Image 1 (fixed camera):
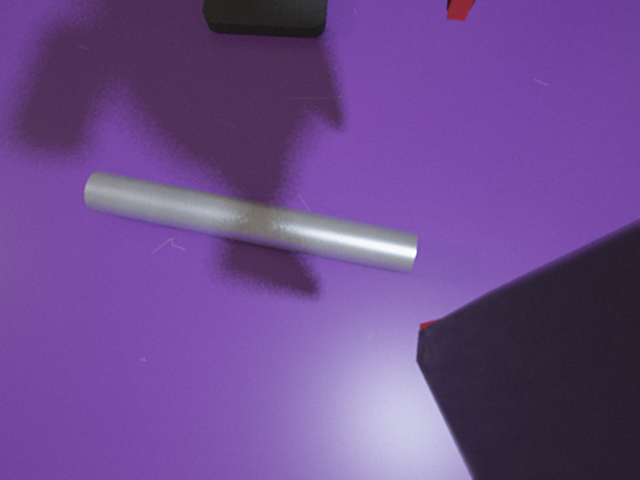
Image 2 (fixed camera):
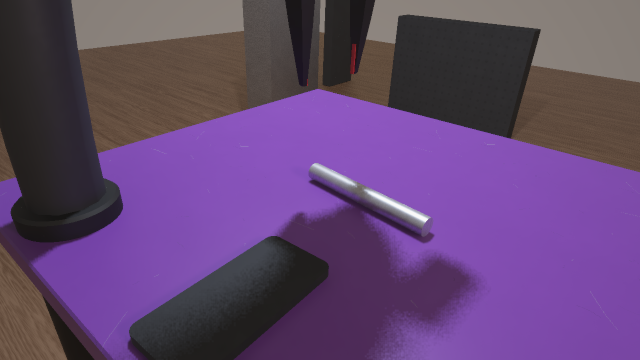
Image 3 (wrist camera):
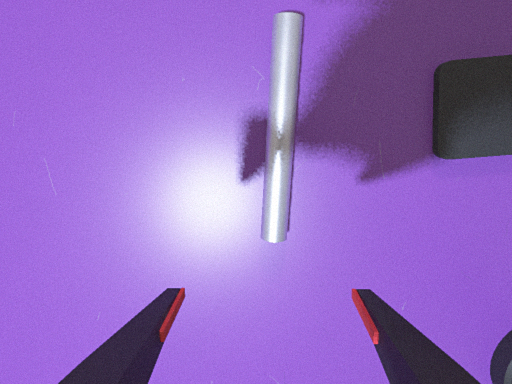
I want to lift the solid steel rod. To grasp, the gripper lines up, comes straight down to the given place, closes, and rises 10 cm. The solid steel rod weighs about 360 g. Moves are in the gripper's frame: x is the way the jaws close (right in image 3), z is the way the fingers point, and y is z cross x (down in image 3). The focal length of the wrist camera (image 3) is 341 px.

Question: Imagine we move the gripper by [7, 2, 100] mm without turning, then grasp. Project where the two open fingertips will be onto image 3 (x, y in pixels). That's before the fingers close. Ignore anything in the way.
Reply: [227, 226] and [326, 225]

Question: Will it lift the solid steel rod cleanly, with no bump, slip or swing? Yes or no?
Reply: No
